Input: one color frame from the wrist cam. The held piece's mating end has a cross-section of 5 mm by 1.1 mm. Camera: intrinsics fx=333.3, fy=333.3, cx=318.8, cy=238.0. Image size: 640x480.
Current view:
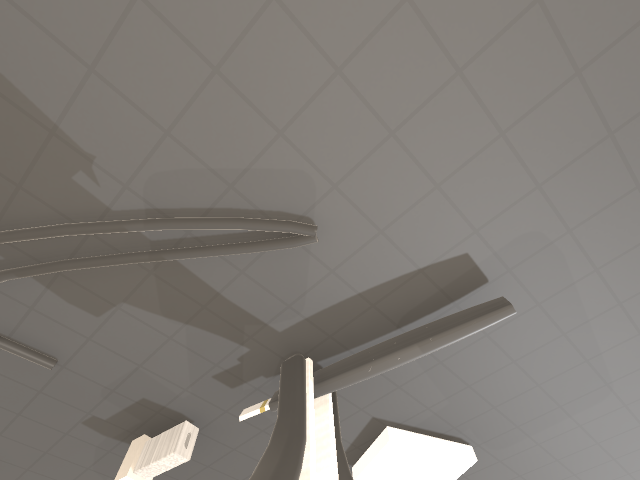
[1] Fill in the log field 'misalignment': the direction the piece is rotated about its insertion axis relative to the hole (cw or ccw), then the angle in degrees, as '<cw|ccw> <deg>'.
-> cw 26
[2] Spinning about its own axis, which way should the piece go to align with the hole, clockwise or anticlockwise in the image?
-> It should go anticlockwise.
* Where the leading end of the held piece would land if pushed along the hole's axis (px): (188, 441)
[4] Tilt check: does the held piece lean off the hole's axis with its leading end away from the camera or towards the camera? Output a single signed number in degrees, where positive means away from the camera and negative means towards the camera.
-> -3
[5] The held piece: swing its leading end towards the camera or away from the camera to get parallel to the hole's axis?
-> Away
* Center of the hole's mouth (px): (187, 439)
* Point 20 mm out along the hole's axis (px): (234, 416)
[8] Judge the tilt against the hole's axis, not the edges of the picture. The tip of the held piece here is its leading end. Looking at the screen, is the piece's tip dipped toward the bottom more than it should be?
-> No
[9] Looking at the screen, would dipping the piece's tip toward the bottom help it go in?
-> Yes
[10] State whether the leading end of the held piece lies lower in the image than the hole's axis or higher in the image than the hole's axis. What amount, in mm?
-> 0 mm
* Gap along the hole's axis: 23 mm
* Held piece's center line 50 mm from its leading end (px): (393, 352)
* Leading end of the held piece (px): (242, 414)
